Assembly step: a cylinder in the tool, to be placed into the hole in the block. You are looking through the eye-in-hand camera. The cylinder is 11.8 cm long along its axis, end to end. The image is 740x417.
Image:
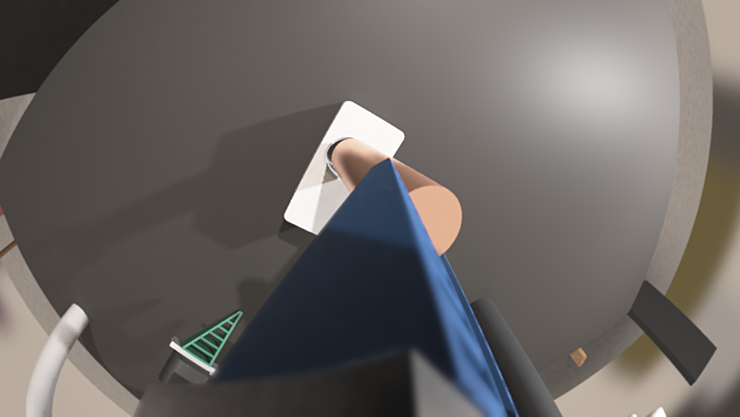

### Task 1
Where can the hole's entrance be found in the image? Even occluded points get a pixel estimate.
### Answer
(346, 159)
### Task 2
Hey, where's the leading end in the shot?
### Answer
(351, 158)
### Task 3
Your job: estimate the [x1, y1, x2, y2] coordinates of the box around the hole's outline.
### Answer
[325, 139, 366, 179]
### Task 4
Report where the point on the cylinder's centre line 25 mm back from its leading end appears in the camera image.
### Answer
(359, 166)
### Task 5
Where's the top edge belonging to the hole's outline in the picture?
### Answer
(345, 139)
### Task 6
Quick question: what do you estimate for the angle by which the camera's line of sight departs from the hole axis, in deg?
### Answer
12.8
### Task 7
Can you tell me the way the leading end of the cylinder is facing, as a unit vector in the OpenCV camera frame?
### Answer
[-0.28, -0.37, 0.89]
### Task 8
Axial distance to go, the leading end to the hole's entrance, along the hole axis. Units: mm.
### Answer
Hard to tell when looking along the axis: probably 6 to 28 mm. A look from the side would help.
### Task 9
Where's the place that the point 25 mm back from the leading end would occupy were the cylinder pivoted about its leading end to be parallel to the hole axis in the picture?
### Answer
(353, 166)
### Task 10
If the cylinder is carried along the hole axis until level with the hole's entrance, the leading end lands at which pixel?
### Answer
(351, 156)
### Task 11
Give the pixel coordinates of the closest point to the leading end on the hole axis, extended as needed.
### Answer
(346, 162)
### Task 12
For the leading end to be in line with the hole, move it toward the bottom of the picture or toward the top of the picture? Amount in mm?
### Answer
2.7 mm down
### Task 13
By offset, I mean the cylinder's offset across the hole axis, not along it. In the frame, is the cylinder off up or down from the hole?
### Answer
up
